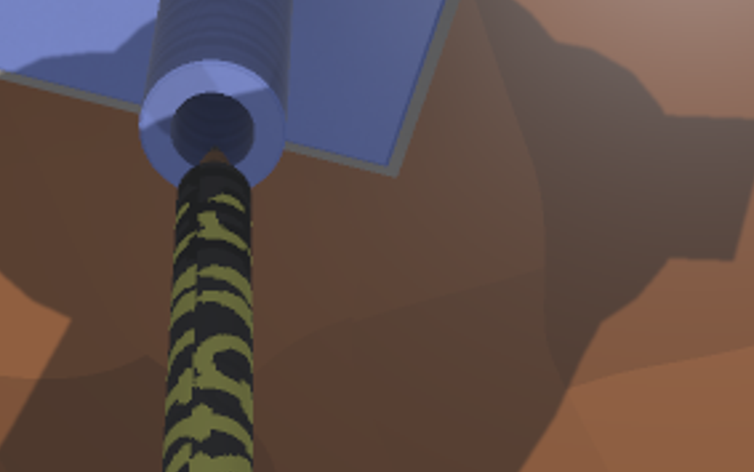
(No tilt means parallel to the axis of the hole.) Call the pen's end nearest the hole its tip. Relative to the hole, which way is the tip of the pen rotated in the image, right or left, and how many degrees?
Left, 2.2 degrees
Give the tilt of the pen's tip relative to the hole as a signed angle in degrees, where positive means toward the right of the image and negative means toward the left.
-2.2°
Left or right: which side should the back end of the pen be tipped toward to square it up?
Left
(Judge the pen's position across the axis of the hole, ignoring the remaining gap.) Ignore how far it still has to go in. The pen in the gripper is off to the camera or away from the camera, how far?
Away from the camera, 1 mm.
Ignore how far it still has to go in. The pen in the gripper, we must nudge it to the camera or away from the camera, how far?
To the camera, 1 mm.
